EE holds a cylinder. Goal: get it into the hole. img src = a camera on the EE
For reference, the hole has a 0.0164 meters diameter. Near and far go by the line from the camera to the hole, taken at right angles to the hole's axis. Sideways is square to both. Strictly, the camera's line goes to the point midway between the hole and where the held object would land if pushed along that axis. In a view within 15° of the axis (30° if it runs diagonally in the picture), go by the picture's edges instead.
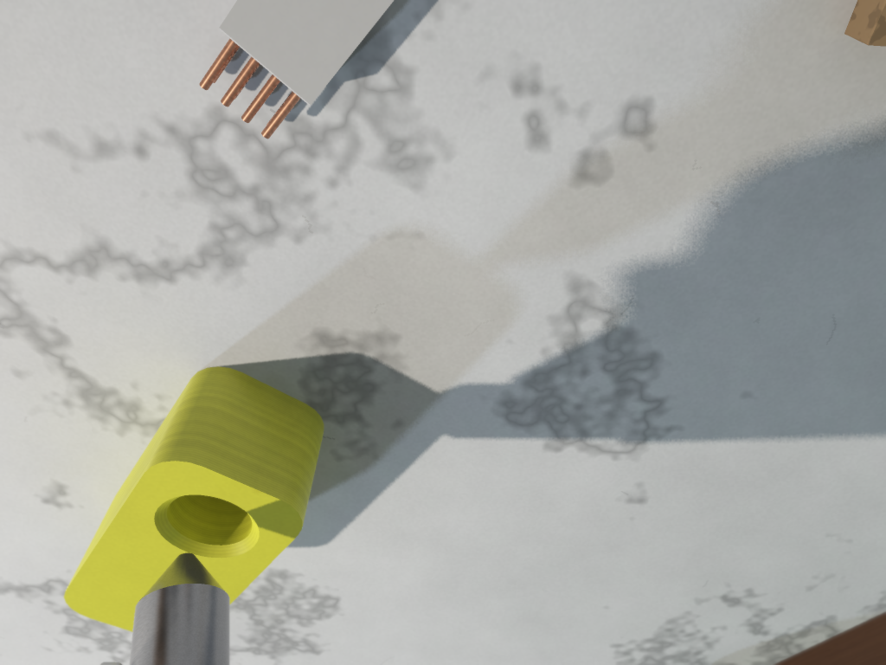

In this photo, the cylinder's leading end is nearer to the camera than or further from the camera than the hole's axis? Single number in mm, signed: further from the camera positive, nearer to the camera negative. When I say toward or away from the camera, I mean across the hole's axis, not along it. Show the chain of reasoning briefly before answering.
Tip at x=186, y=557, hole at x=207, y=527
Gap along the axis ≈ 8.0 mm
Pushed straight in, it lands at x=200, y=520
Its miss has a component of 5.6 px nearer to the camera
Scale that way ≈ 3.09 px/mm
Offset = 5.6 / 3.09 = 1.8 mm
So: -1.8
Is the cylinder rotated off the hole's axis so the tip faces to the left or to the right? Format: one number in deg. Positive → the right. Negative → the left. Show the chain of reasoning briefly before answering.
Tip at x=186, y=557
10 mm back along its center line: x=183, y=611
If it were straight, that would be at x=166, y=610
The difference has a component of 16.6 px to the right
At about 6.14 px/mm, that's 16.6 / 6.14 = 2.7 mm
Its rear end leans asin(2.7 / 10) = 16° that way, so its tip points to the left
So: -16
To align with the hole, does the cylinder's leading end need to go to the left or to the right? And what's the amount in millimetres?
1.7 mm right
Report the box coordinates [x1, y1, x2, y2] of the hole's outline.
[163, 500, 250, 552]
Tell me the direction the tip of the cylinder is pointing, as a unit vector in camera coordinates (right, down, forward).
[-0.23, -0.67, 0.70]
